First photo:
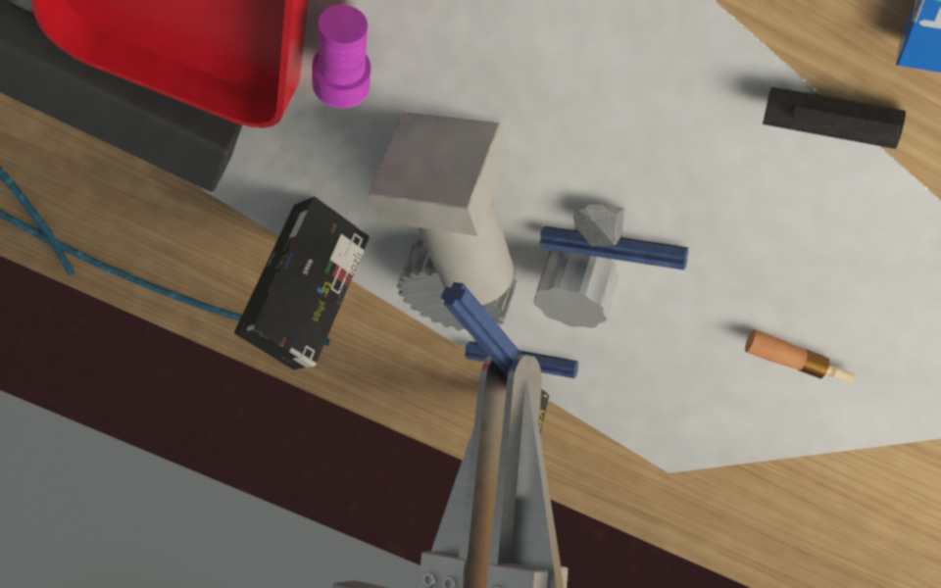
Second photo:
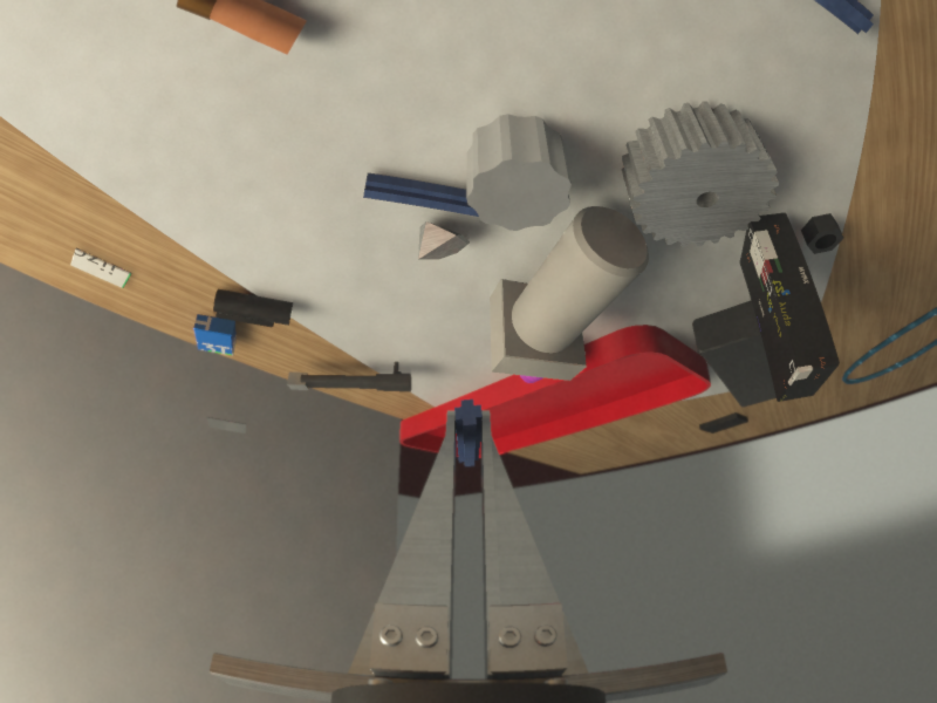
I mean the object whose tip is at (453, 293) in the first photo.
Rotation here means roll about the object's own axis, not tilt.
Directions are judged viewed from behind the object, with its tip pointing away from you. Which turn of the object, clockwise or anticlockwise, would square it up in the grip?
clockwise
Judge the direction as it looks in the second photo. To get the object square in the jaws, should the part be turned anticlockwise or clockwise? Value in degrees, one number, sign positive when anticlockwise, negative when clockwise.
-6
